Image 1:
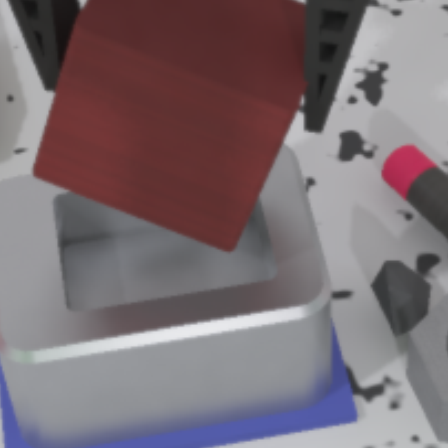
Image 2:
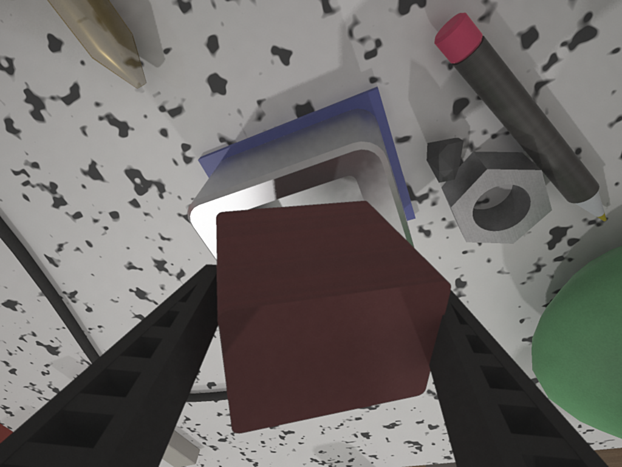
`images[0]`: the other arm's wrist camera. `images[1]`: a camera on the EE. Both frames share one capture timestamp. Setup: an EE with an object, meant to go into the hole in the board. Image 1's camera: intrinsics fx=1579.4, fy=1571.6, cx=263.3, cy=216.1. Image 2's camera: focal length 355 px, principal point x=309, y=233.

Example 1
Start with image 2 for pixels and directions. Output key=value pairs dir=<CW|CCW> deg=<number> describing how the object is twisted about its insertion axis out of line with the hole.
dir=CW deg=24
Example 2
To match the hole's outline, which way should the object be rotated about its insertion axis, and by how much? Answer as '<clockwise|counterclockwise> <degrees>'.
counterclockwise 24
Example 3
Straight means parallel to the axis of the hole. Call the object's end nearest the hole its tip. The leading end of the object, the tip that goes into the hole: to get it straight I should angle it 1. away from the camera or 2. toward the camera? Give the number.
2
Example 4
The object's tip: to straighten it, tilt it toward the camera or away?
Toward, by 10°.
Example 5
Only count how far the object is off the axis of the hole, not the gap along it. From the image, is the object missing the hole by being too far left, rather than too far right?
Yes
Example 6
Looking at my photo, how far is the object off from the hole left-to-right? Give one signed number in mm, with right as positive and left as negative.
-2.5 mm
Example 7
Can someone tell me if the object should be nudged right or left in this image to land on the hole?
It should be nudged right.
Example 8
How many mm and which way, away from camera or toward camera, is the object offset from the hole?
4.5 mm toward the camera.
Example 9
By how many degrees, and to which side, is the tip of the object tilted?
17° to the left
